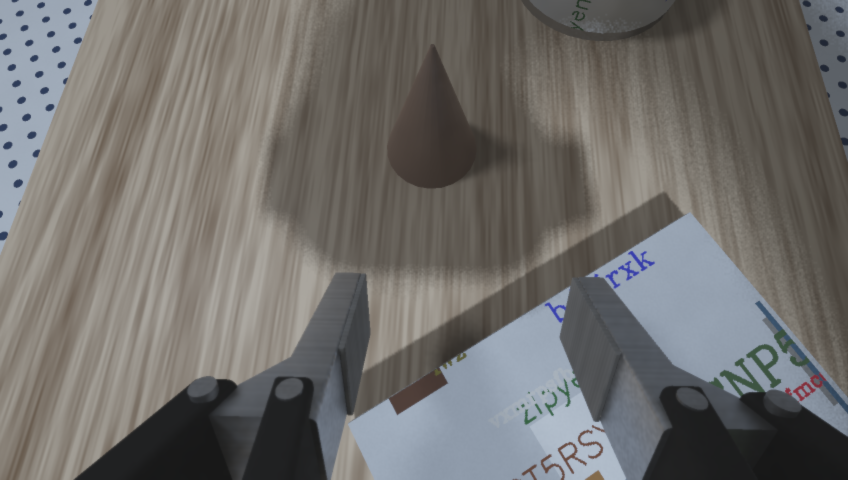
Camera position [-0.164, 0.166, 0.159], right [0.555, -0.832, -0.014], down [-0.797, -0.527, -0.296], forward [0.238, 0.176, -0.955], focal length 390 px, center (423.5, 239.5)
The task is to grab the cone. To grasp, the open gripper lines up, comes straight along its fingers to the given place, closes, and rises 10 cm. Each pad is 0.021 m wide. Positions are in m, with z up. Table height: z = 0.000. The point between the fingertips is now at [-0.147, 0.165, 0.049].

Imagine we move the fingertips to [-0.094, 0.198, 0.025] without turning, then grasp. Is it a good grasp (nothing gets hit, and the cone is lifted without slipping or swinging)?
No.

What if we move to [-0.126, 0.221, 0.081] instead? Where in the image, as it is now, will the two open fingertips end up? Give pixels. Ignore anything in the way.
[213, 87] and [441, 89]

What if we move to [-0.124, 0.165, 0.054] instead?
[412, 236] and [607, 239]

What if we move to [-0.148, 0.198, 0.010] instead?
[313, 274] and [454, 276]

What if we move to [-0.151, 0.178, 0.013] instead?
[348, 308] and [495, 311]
